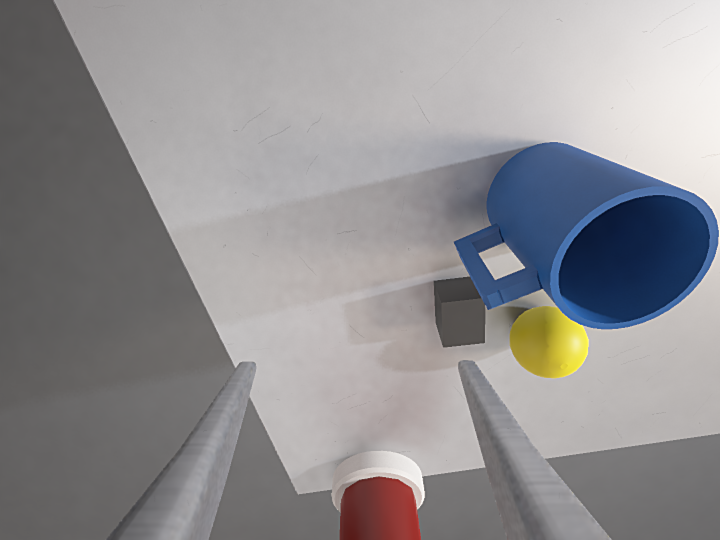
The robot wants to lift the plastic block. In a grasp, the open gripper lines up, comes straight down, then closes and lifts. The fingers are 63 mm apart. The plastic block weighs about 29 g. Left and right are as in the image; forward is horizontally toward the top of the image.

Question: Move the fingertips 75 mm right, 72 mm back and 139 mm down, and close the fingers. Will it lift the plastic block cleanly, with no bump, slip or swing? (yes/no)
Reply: yes
